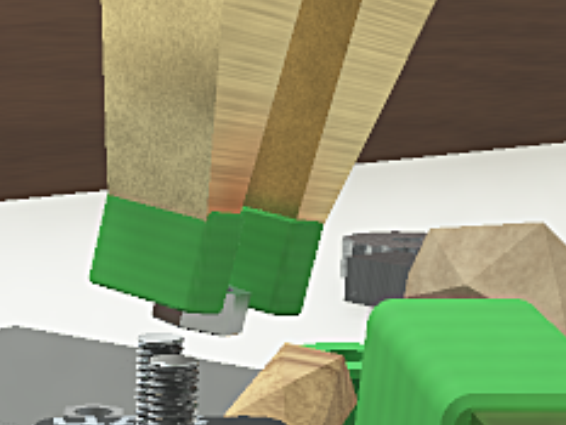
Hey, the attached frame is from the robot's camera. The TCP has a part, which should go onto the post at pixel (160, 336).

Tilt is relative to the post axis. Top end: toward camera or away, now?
away
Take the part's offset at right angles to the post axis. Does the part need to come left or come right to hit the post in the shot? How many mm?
Left, 5.6 mm
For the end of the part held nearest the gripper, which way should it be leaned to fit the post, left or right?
left
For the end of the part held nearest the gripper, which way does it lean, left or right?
right
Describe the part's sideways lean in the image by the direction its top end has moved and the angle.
Right, 11°
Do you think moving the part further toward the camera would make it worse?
Yes
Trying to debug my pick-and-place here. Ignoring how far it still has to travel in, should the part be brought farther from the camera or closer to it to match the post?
Farther
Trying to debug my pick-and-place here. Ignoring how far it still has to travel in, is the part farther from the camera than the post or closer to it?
Closer
